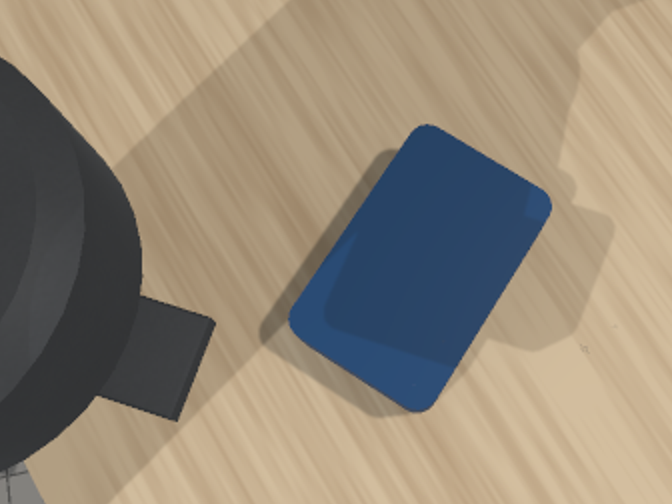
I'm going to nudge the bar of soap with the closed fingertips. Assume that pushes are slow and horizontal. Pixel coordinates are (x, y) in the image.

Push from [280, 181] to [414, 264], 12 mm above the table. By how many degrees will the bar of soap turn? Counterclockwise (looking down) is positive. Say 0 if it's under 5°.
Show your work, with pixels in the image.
In the image, it goes mostly right.
The center of mass is at [422, 268].
The push's line passes through the center of mass.
Pushing right, through the center of mass, slides it with almost no turn.
Answer: 0
